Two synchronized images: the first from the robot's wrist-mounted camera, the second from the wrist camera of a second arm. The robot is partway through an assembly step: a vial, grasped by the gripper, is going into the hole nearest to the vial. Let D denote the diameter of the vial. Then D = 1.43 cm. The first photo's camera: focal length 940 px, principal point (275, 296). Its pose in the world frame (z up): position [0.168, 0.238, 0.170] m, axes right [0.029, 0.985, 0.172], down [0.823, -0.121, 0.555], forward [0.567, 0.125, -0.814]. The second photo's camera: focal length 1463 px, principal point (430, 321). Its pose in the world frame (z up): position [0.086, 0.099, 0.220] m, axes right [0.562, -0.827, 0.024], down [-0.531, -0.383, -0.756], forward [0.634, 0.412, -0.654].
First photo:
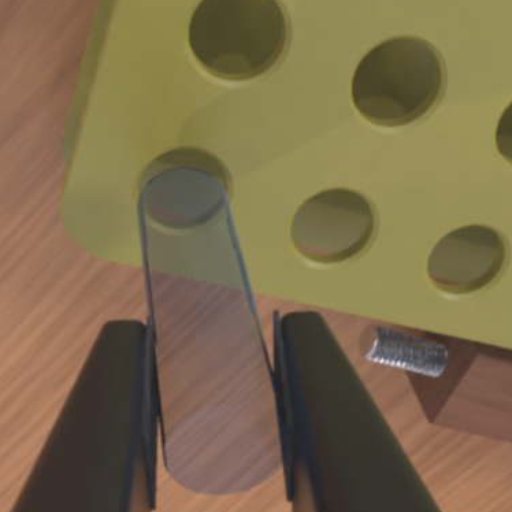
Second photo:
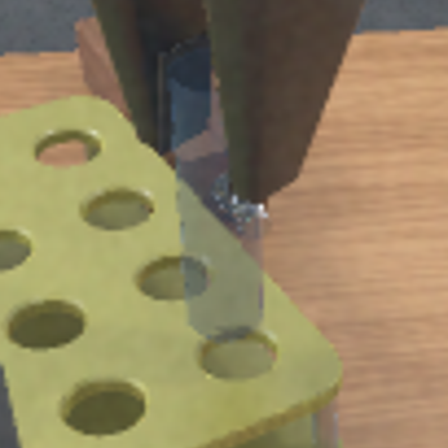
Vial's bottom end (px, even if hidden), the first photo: (182, 204)
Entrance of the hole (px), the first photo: (183, 192)
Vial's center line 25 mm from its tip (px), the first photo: (199, 299)
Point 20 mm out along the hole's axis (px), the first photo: (195, 253)
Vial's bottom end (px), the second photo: (225, 319)
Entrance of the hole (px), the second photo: (238, 351)
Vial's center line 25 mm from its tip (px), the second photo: (219, 211)
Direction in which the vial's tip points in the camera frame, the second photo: [-0.05, 0.78, 0.63]
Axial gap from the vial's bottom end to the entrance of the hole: 11.4 mm
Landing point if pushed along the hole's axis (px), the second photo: (229, 364)
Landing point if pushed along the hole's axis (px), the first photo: (176, 171)

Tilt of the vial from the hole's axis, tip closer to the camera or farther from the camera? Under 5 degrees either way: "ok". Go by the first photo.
ok

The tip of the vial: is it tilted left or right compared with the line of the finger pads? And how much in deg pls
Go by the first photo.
5 degrees left

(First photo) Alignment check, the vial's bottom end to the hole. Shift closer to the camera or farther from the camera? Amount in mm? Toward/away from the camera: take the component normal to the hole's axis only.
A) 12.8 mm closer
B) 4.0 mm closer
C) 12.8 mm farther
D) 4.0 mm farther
D

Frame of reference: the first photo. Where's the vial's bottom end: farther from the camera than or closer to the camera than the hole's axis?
Closer
